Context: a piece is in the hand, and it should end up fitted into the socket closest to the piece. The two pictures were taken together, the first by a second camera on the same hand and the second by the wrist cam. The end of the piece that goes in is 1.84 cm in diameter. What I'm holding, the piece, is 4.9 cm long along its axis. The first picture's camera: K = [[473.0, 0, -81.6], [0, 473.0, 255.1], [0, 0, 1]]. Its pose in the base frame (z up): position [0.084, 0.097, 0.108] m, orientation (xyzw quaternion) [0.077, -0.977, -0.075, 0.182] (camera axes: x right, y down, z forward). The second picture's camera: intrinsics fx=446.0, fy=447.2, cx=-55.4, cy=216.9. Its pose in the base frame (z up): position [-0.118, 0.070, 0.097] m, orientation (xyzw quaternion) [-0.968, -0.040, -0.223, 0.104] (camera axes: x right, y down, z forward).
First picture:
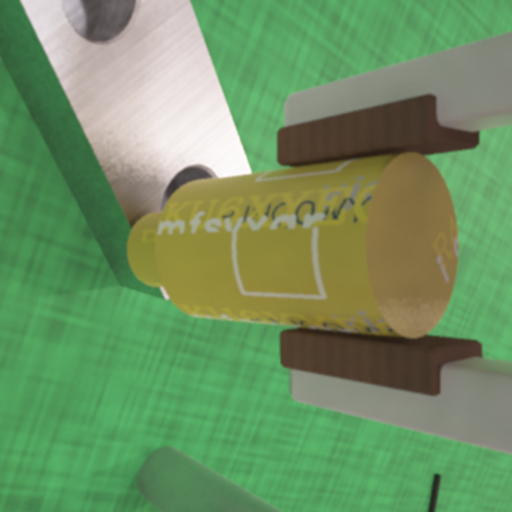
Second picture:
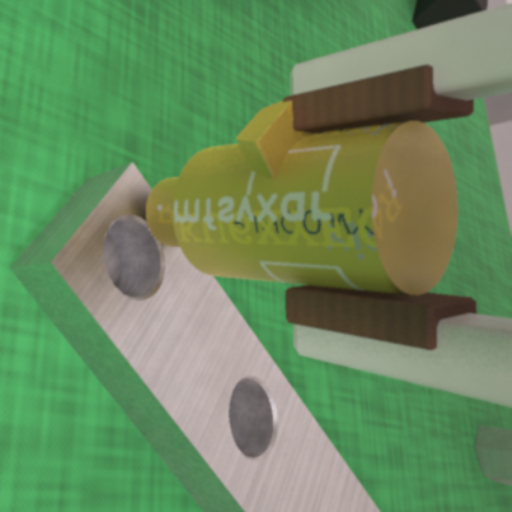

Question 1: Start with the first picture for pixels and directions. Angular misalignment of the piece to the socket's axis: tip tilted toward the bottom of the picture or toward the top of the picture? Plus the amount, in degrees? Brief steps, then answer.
Tip at (152, 249)
30 mm back along its center line: (285, 247)
If it were straight, that would be at (277, 275)
The difference has a component of 28.5 px toward the top of the picture
At about 5.22 px/mm, that's 28.5 / 5.22 = 5.5 mm
Its rear end leans asin(5.5 / 30) = 11° that way, so its tip points toward the bottom of the picture
=> 11° down
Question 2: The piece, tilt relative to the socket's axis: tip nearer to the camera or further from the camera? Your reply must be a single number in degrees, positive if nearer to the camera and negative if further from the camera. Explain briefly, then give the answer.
If it were straight, the piece would be seen about 47° from end-on
It's seen about 50° from end-on
Its rear end leans 50 - 47 = 3° further from the camera, so its tip points nearer to the camera
=> +3
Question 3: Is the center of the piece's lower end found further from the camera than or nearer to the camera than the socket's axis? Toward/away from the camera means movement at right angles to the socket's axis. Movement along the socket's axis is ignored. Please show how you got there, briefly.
The first picture: tip at (152, 249), socket at (192, 206)
The second picture: tip at (169, 212), socket at (135, 256)
Let g be the gap along the axis, d the offset away from the first picture's camera, and s the offset downward in the first picture
s ≈ 12.4 mm
In the first picture it looks -7.0 mm out along the axis: 0.77 g + 0.64 d - 0.04 s = -7.0
In the second picture it looks 10.4 mm out along the axis: 0.76 g - 0.64 d + 0.09 s = 10.4
Solving: g = 1.8 mm, d = -12.3 mm
=> Nearer
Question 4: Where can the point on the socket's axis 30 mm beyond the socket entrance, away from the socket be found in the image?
(323, 218)
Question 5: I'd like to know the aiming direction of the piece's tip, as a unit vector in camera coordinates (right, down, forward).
[-0.40, 0.00, 0.92]
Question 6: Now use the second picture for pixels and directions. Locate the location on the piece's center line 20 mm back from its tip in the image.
(245, 210)
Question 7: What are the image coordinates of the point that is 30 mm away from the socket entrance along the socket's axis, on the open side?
(260, 240)
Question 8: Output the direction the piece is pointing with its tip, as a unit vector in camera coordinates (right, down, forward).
[-0.40, 0.00, 0.92]
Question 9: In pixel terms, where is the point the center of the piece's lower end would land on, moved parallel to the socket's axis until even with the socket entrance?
(164, 213)
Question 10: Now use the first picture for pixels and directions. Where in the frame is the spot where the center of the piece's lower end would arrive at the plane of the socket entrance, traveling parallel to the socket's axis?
(147, 248)
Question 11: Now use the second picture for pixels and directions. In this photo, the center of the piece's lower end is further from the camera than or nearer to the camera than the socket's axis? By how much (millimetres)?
14.6 mm further
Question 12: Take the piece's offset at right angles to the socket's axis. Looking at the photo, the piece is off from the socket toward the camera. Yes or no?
No
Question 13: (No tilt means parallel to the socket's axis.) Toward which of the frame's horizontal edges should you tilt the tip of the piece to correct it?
Toward the bottom edge
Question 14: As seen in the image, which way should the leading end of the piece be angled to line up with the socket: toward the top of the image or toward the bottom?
bottom
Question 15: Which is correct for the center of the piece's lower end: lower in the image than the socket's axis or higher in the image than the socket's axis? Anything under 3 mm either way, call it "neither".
Higher
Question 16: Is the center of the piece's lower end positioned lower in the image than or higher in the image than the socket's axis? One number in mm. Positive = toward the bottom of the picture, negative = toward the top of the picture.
-9.8
